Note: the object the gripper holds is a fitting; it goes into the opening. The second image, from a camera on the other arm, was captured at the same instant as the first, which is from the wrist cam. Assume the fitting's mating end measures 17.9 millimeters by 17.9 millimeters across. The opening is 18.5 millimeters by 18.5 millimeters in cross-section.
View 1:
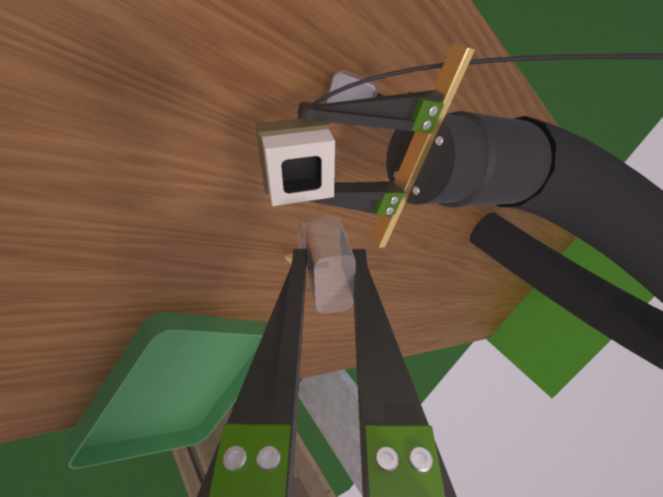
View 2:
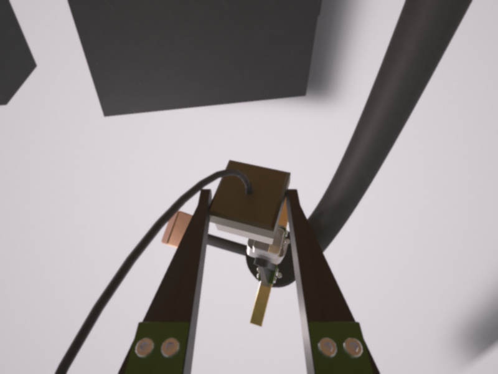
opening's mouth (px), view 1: (302,175)
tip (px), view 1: (319,234)
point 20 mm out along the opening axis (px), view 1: (311,200)
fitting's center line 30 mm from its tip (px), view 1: (333,279)
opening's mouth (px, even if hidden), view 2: (252,212)
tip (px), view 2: (269,238)
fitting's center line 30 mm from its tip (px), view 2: (265,249)
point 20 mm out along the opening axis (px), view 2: (255,226)
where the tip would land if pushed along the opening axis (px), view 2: (267,216)
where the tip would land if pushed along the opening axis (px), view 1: (303,190)
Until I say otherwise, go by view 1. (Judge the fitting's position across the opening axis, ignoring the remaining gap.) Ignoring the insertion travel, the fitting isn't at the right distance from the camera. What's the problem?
It's too far from the camera.
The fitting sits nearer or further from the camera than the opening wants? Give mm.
Further, 9 mm.
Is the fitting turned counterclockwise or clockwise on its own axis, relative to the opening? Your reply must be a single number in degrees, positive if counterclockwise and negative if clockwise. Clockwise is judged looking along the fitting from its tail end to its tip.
-1
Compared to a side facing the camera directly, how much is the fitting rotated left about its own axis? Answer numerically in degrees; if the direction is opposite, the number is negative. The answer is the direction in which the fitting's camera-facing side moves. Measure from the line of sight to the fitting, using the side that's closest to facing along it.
-13
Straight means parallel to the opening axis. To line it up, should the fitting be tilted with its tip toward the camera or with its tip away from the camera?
Tilt it 8° with its tip toward the camera.
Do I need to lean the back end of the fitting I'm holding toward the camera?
No.
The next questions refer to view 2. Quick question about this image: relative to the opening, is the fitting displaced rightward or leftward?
It's displaced rightward.
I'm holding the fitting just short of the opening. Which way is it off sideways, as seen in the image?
Right.
